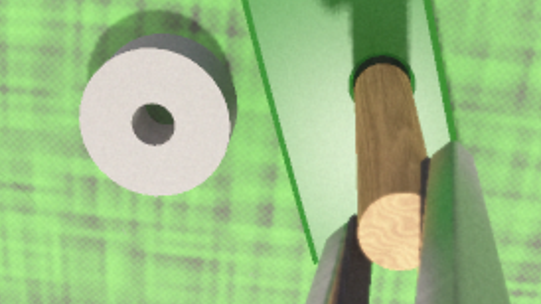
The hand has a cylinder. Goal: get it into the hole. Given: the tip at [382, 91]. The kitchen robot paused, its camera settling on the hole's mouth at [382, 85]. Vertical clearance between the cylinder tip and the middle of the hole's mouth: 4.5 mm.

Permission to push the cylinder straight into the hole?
Yes. It's lined up and straight, so guide it straight in.
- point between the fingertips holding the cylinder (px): [397, 196]
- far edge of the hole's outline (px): [385, 112]
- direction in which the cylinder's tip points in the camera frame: [-0.09, -0.42, 0.90]
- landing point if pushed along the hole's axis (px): [382, 85]
